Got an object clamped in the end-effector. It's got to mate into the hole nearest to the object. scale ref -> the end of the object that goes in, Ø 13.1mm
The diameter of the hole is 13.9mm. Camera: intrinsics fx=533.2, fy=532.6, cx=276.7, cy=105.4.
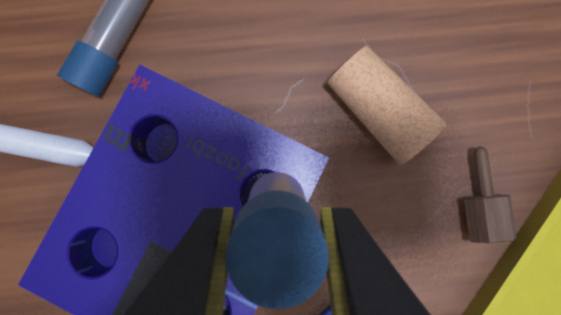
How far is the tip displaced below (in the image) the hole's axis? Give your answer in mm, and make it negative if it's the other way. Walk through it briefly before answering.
Tip at (277, 198), hole at (263, 194)
Gap along the axis ≈ 30.9 mm
Pushed straight in, it lands at (277, 197)
Its miss has a component of 2.9 px toward the bottom of the picture
Scale that way ≈ 3.44 px/mm
Offset = 2.9 / 3.44 = 0.8 mm
=> 0.8
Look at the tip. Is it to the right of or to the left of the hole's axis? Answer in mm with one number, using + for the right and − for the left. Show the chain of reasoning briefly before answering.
Tip at (277, 198), hole at (263, 194)
Gap along the axis ≈ 30.9 mm
Pushed straight in, it lands at (277, 197)
Its miss has a component of 13.8 px to the right
Scale that way ≈ 3.39 px/mm
Offset = 13.8 / 3.39 = 4.1 mm
=> 4.1
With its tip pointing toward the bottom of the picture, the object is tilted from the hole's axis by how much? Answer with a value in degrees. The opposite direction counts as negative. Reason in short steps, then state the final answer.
Tip at (277, 198)
30 mm back along its center line: (277, 231)
If it were straight, that would be at (277, 201)
The difference has a component of 31.0 px toward the bottom of the picture
At about 5.61 px/mm, that's 31.0 / 5.61 = 5.5 mm
Its tail end leans asin(5.5 / 30) = 11° that way, so its tip points toward the top of the picture
=> -11
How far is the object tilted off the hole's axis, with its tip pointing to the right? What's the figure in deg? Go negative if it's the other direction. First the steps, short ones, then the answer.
Tip at (277, 198)
30 mm back along its center line: (277, 231)
If it were straight, that would be at (277, 201)
The difference has a component of 0.0 px to the right
At about 5.51 px/mm, that's 0.0 / 5.51 = 0.0 mm
Its tail end leans asin(0.0 / 30) = 0° that way
=> 0
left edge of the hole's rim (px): (239, 194)
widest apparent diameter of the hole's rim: 48 px
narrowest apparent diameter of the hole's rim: 47 px
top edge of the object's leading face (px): (277, 174)
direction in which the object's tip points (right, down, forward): [0.00, -0.03, 1.00]
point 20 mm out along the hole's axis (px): (261, 194)
